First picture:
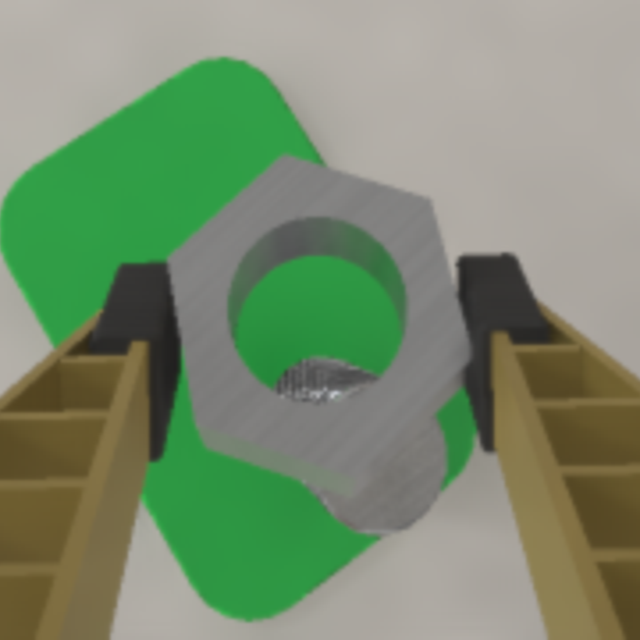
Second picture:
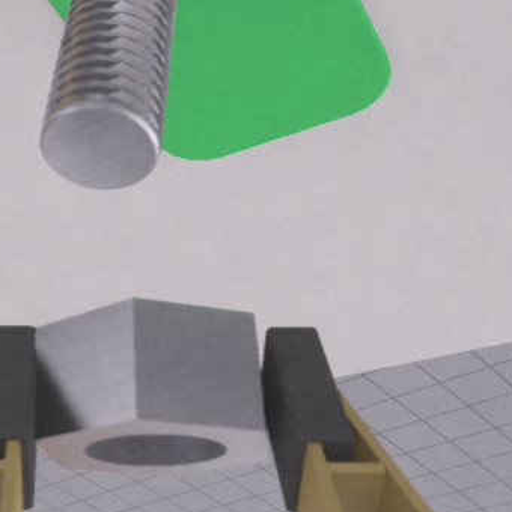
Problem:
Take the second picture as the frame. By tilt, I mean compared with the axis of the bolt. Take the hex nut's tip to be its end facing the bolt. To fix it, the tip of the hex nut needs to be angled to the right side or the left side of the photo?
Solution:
It needs to be angled to the right side.

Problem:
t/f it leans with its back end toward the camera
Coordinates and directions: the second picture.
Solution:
false

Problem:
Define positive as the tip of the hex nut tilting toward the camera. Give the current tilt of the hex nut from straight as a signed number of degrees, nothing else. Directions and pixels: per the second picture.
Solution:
14

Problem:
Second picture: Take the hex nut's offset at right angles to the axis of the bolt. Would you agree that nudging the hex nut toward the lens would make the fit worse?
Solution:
No

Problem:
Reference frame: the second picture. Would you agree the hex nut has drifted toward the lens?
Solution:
No

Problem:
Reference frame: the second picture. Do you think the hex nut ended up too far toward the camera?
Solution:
No

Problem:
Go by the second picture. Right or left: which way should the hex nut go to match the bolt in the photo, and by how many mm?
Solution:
Left, 11.8 mm

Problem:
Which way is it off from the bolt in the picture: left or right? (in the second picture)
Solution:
Right

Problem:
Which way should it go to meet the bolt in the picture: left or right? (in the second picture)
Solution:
Left
